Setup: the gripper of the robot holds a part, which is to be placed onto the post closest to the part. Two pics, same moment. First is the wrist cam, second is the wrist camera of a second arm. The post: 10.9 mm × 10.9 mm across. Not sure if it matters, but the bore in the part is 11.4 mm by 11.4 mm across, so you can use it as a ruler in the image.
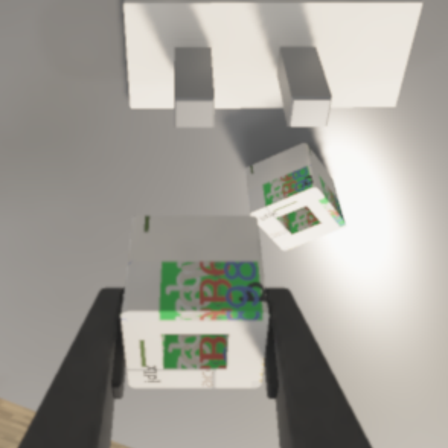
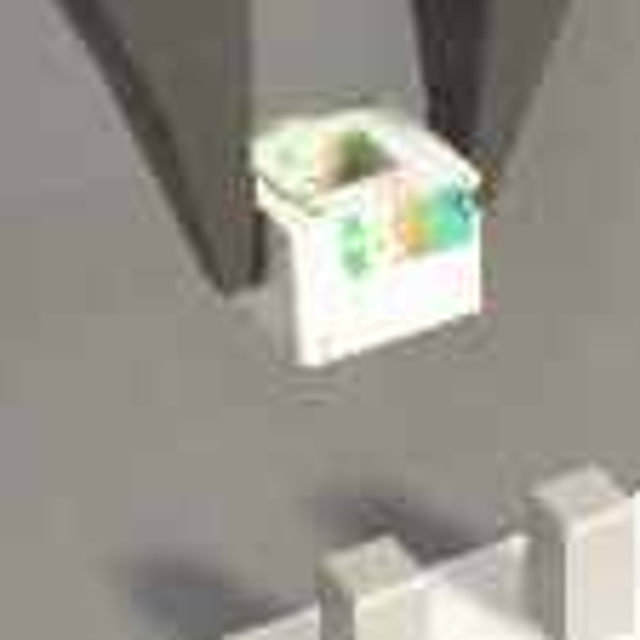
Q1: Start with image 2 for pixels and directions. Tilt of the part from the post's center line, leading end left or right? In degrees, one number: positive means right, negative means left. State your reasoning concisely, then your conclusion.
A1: Leading end at (348, 292)
10 mm back along its center line: (342, 221)
If it were straight, that would be at (345, 221)
The difference has a component of 2.7 px left
At about 8.5 px/mm, that's 2.7 / 8.5 = 0.3 mm
Its rear end leans asin(0.3 / 10) = 2° that way, so its leading end points right
Final answer: 2

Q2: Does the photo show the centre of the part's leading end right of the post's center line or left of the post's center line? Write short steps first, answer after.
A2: Leading end at (348, 292), post at (373, 567)
Gap along the axis ≈ 40.8 mm
Pushed straight on, it lands at (358, 557)
Its miss has a component of 13.9 px left
Scale that way ≈ 7.79 px/mm
Offset = 13.9 / 7.79 = 1.8 mm
Final answer: Left

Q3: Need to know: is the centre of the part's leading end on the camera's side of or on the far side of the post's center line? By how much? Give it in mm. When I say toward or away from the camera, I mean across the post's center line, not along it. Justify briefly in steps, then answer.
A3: Image 2: leading end at (348, 292), post at (373, 567)
Image 1: leading end at (195, 253), post at (194, 114)
Let g be the gap along the axis, d the offset away from image 2's camera, and s the offset to the right in image 2
s ≈ -1.8 mm
In image 2 it looks 32.8 mm out along the axis: 0.77 g + 0.64 d = 32.8
In image 1 it looks 27.0 mm out along the axis: 0.71 g - 0.62 d + 0.32 s = 27.0
Solving: g = 40.8 mm, d = 2.2 mm
Final answer: 2.2 mm to the far side
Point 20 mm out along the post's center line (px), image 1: (195, 176)
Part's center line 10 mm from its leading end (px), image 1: (195, 303)
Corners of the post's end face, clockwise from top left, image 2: (323, 558), (388, 535), (423, 577), (356, 600)
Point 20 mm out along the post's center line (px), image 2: (368, 442)
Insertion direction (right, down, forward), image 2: [0.05, 0.84, 0.54]
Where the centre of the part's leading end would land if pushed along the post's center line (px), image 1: (191, 106)
